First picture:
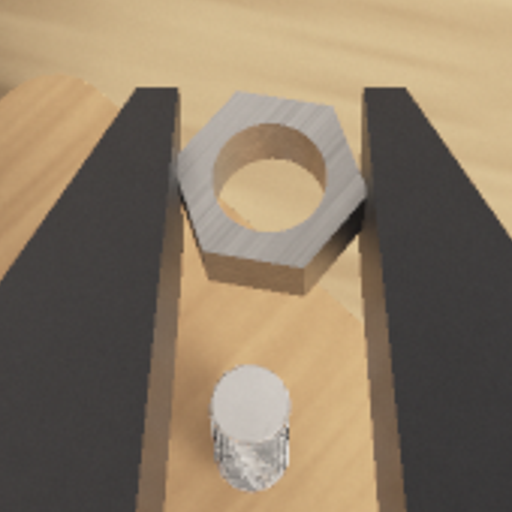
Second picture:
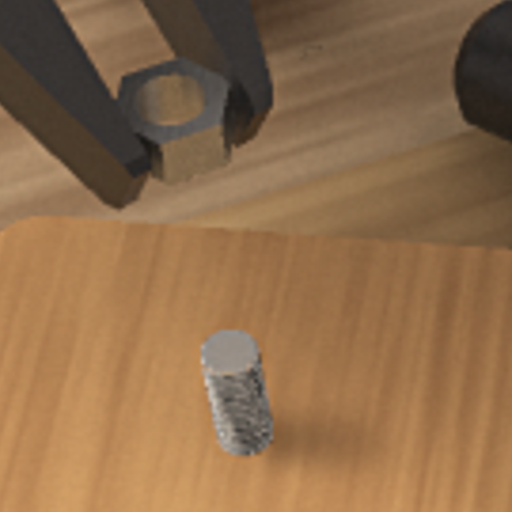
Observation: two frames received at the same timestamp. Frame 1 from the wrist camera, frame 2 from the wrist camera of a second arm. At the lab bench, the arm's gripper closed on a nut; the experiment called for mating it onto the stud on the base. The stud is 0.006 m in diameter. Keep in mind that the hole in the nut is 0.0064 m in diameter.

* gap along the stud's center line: 0.031 m
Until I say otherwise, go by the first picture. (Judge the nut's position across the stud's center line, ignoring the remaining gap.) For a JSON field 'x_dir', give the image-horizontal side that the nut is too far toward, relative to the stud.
right
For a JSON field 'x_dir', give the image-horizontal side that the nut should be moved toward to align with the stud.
left
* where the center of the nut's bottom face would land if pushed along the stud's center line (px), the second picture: (225, 369)
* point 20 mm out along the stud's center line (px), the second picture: (200, 209)
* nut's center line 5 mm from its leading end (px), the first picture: (269, 177)
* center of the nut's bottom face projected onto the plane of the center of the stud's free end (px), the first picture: (271, 379)
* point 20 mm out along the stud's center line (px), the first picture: (246, 306)
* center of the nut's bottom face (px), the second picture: (178, 143)
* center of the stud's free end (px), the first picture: (249, 403)
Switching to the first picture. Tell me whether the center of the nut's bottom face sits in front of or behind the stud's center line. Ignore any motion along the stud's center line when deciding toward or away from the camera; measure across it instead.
behind
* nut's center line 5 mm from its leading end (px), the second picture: (171, 100)
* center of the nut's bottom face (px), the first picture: (272, 210)
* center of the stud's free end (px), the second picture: (229, 350)
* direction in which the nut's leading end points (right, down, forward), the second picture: [0.01, 0.55, 0.83]
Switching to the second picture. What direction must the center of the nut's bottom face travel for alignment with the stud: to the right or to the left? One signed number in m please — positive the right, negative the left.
0.001
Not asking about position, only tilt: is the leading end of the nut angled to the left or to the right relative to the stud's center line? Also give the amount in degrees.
1 degree left
